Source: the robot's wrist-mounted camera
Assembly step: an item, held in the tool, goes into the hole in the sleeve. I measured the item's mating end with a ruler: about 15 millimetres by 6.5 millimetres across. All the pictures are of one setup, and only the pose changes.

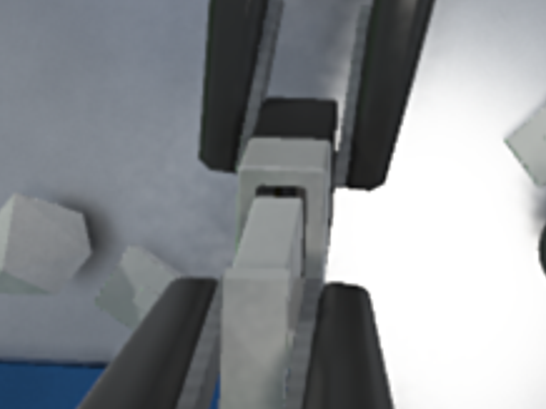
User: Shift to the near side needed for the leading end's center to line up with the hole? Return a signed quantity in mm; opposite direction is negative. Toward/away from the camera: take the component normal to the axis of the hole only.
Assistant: 0

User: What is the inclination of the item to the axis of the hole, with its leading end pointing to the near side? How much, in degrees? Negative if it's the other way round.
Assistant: 0

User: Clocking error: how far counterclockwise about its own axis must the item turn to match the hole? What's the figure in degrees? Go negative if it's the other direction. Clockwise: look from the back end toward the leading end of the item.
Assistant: 0
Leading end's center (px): (277, 251)

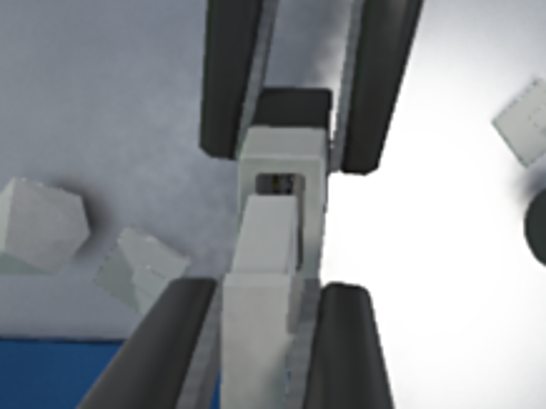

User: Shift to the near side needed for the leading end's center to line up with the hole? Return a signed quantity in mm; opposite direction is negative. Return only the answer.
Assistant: -2

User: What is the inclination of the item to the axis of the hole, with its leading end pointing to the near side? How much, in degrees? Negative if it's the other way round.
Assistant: 2

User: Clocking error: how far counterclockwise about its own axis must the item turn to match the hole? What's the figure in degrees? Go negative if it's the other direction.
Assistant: 0
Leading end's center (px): (271, 247)
